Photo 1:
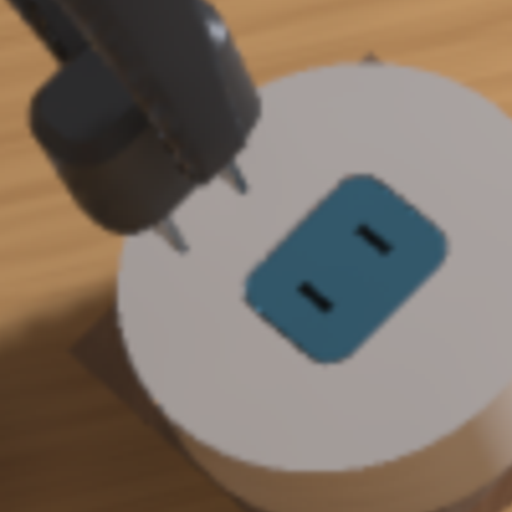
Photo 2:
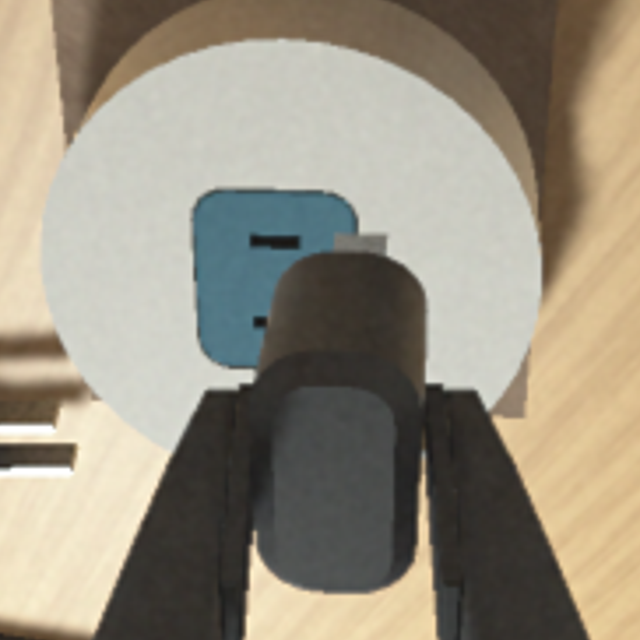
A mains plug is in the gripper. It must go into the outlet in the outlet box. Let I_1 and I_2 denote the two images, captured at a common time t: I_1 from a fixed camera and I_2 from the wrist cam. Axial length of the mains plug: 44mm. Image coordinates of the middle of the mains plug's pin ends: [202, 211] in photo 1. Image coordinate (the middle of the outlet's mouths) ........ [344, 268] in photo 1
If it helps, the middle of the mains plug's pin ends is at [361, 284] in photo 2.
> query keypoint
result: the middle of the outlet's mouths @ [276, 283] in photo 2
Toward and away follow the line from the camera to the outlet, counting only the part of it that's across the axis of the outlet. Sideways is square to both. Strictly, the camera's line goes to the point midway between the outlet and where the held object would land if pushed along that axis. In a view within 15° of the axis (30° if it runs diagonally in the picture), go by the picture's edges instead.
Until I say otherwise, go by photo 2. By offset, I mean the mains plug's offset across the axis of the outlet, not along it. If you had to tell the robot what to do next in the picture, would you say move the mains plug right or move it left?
I'd say move it left.
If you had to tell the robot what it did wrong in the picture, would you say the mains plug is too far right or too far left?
I'd say it's too far right.
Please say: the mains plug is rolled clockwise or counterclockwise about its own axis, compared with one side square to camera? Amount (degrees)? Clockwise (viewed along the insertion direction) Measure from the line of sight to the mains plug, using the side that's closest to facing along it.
6 deg counterclockwise
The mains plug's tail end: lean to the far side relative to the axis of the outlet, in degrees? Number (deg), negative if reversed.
0
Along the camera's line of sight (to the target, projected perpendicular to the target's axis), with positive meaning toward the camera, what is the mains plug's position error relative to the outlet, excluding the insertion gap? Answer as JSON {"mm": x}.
{"mm": 13.2}
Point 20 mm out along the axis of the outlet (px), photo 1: [314, 208]
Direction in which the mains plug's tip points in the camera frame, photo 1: [0.29, 0.39, 0.87]
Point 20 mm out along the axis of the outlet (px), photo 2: [259, 357]
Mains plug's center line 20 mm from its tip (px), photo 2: [350, 368]
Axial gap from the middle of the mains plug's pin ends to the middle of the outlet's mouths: 20.0 mm
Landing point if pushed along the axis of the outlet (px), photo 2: [370, 213]
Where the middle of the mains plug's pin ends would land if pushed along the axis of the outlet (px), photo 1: [235, 270]
